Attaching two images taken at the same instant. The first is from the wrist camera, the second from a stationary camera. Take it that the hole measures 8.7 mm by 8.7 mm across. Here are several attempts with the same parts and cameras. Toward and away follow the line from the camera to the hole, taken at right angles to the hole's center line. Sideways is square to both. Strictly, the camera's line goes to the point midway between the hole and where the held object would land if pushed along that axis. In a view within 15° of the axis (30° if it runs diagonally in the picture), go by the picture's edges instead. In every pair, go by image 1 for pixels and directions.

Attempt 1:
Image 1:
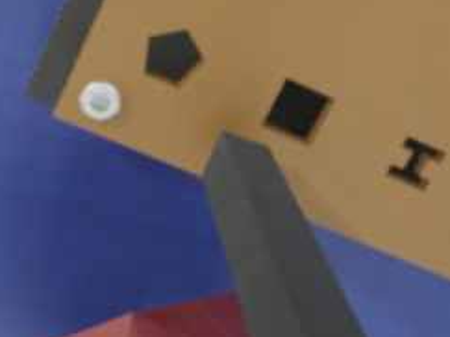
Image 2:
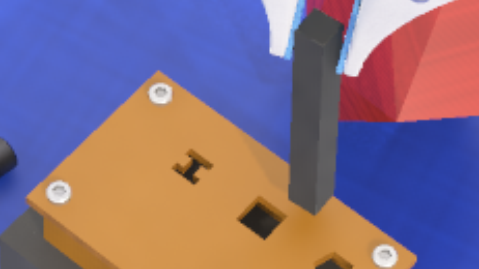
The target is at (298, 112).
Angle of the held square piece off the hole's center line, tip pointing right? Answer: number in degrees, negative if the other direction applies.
-2
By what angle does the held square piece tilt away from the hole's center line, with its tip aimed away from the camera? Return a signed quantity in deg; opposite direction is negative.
-3
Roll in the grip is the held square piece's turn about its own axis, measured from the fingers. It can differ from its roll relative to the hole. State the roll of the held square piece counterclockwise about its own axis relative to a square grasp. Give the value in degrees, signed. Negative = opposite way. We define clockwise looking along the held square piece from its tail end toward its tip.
-23
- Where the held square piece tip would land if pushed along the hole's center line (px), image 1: (231, 147)

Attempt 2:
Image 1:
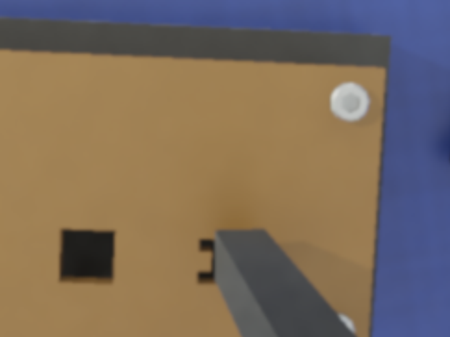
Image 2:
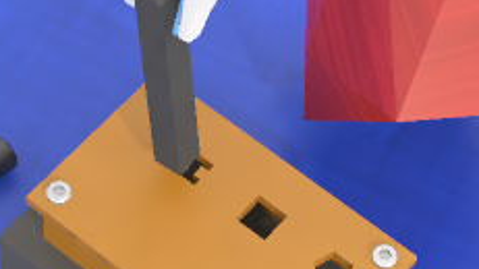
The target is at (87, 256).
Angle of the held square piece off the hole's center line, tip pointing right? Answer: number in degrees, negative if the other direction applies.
-5
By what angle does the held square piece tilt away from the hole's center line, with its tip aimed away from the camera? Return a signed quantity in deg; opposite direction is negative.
+2
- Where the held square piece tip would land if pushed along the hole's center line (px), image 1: (237, 245)

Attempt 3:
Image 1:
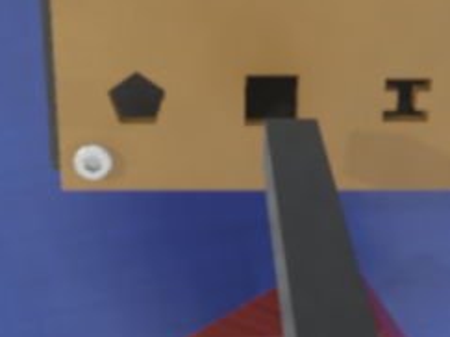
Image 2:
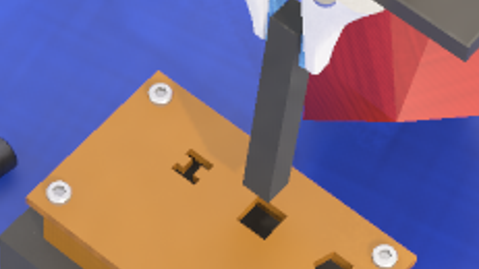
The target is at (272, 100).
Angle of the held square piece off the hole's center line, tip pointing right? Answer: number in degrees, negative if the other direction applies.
+1
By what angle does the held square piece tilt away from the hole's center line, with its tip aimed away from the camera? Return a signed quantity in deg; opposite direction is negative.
-2
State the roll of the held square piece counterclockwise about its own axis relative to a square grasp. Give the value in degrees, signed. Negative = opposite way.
0
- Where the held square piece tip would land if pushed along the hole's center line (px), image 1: (283, 117)

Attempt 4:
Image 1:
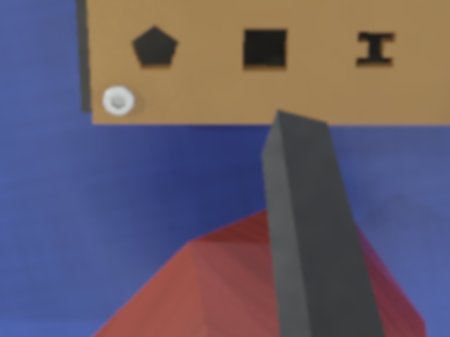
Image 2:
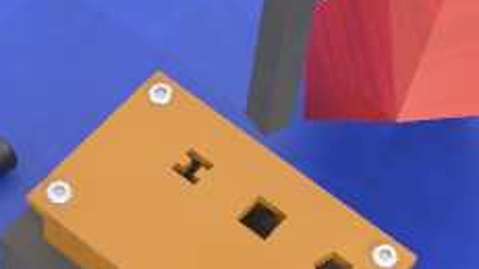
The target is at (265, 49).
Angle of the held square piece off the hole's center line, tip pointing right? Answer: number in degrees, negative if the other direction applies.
+2
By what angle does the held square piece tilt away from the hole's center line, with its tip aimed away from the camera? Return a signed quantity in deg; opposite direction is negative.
-2
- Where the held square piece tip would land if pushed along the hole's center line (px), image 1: (273, 52)
